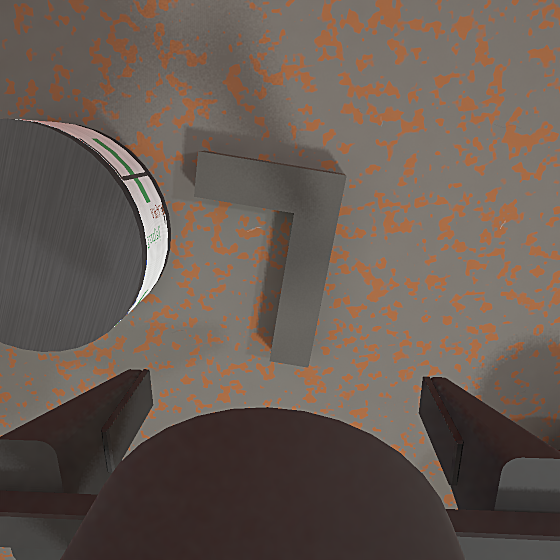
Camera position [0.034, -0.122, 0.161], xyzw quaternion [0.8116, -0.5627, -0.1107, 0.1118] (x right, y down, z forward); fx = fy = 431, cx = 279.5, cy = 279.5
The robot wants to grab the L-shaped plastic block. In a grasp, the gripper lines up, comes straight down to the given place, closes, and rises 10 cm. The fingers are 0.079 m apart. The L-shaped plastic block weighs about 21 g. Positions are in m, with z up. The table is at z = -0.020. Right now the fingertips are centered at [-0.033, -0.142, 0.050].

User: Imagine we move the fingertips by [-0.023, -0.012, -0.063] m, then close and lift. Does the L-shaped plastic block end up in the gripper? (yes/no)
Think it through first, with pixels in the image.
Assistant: Open fingertips: [210, 361] and [385, 366]
Their height above the table: 0.007 m
Way in: clear.
The fingers overlap it by 0.004 m from their tips.
Width at the pads: 0.017 m
Once gripped, the pads press on it head-on.
Weight: about 21 g
Center of mass: [287, 243], 0.052 m horizontally from the middle of where it's gripped
The pads can hold that.
Answer: yes
